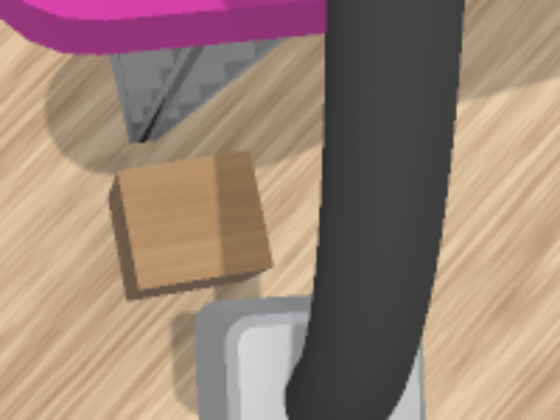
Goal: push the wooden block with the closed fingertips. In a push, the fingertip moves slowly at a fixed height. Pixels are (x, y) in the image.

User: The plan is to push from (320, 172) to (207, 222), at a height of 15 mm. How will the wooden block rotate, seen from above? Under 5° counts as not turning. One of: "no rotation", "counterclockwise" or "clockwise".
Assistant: no rotation
